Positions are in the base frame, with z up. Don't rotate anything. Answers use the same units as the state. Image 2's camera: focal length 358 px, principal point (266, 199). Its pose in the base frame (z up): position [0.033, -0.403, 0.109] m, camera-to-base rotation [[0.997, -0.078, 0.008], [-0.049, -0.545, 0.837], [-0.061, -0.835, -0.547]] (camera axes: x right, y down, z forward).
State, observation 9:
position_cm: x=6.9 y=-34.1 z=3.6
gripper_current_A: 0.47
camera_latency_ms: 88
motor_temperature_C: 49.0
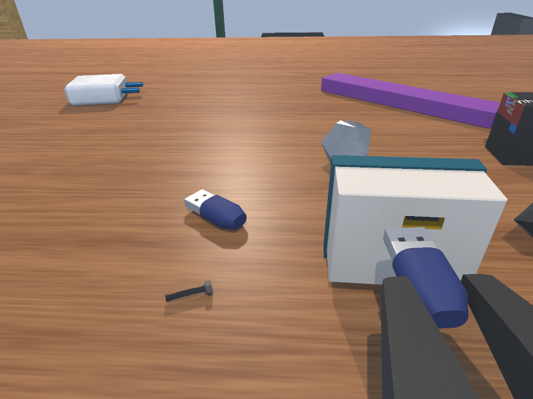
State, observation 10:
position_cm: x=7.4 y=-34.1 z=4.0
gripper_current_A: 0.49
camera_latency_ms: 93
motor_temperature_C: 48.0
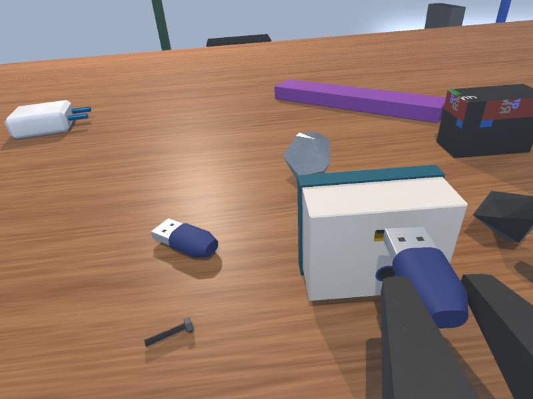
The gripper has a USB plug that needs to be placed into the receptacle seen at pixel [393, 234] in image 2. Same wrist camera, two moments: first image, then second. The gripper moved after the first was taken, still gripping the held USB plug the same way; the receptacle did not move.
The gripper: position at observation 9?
x=6.9 y=-34.1 z=3.6
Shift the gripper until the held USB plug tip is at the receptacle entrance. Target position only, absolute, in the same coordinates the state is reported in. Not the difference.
x=7.3 y=-33.6 z=3.5
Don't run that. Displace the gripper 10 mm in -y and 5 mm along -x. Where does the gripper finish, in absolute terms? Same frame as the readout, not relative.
x=6.9 y=-35.1 z=4.0
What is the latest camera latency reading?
93 ms
